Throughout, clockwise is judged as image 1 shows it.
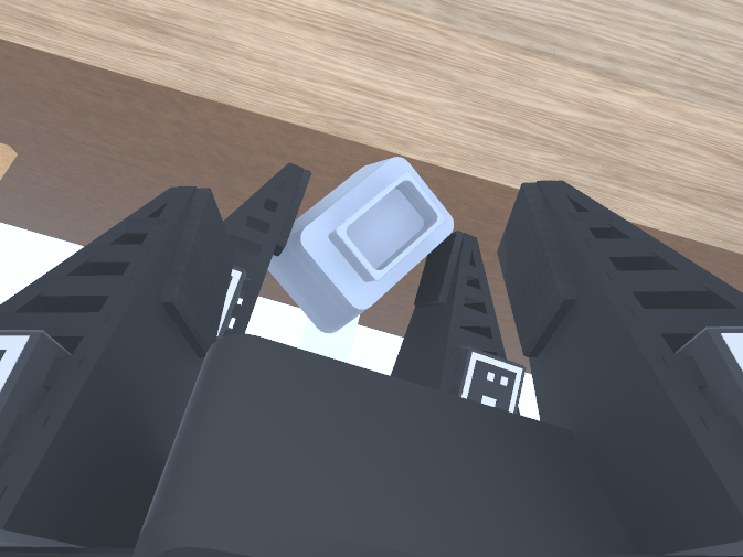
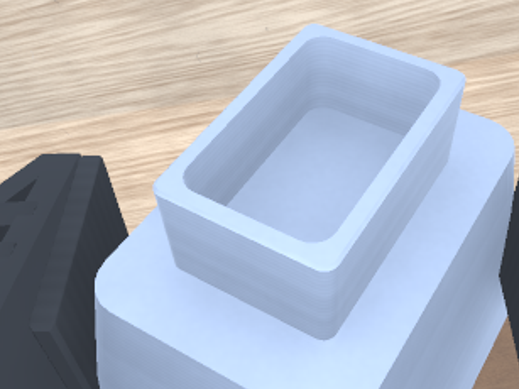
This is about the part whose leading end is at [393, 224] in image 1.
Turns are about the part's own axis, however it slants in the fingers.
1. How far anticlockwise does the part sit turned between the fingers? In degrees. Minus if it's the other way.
-31
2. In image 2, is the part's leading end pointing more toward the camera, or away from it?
Toward
